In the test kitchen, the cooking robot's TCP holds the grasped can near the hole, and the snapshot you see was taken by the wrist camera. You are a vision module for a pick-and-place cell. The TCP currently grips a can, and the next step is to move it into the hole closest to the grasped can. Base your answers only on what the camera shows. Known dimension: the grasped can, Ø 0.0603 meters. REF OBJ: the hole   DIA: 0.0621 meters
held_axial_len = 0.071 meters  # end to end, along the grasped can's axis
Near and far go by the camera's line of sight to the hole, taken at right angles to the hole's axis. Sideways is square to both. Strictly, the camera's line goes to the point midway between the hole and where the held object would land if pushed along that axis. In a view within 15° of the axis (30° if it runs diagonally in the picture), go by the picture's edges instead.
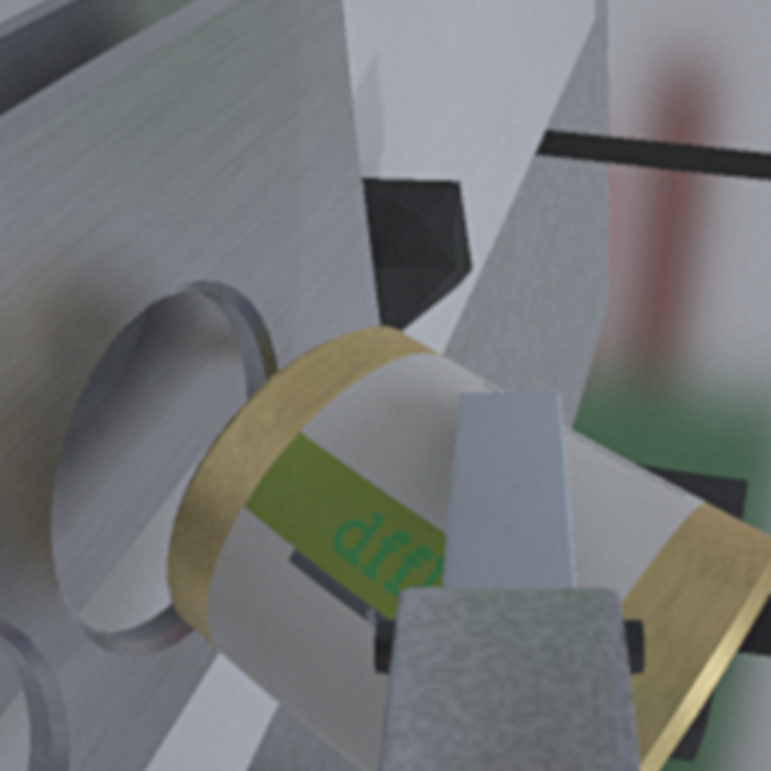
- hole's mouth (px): [184, 473]
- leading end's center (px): [300, 481]
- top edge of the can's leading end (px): [392, 340]
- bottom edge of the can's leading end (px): [213, 614]
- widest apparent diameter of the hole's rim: 361 px
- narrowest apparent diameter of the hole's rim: 199 px
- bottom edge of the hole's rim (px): [138, 646]
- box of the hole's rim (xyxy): [62, 292, 276, 645]
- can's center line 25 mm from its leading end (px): [419, 566]
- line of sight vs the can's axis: 63°
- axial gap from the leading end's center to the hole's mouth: 18.4 mm
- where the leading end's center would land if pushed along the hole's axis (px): [207, 453]
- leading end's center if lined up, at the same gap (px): [280, 504]
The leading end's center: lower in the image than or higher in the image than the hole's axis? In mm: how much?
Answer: 4.6 mm higher
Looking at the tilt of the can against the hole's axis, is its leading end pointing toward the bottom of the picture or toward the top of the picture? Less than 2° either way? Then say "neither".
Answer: up
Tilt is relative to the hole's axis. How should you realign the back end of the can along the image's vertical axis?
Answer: Tilt it up
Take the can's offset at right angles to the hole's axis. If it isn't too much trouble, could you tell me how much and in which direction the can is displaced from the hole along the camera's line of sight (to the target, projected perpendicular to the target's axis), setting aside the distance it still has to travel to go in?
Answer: 5.2 mm away from the camera
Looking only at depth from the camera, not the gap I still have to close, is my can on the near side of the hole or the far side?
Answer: It's on the far side.
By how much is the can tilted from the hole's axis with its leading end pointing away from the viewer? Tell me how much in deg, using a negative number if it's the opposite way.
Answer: 4
